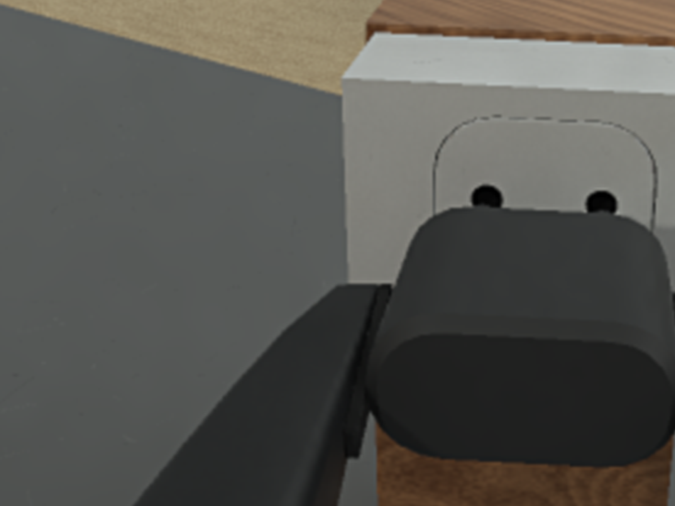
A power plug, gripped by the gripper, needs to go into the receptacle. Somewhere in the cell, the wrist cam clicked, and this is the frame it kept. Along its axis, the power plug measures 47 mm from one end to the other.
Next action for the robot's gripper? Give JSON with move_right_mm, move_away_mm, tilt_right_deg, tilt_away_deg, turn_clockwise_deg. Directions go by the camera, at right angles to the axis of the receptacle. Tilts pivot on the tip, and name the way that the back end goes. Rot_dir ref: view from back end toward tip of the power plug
{"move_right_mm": 0.0, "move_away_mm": 0.3, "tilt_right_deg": 0, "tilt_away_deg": 0, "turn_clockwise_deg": 0}

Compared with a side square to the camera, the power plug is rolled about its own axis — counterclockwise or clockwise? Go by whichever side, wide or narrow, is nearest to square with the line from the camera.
counterclockwise
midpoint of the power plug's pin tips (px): (542, 218)
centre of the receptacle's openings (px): (544, 202)
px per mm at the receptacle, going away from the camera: 5.5
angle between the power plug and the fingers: 7°
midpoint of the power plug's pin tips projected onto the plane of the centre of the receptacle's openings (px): (544, 200)
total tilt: 0°
